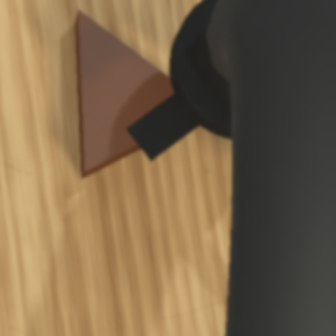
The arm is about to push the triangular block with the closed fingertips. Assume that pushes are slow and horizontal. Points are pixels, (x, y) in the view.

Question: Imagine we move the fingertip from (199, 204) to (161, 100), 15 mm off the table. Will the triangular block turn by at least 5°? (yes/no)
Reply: yes
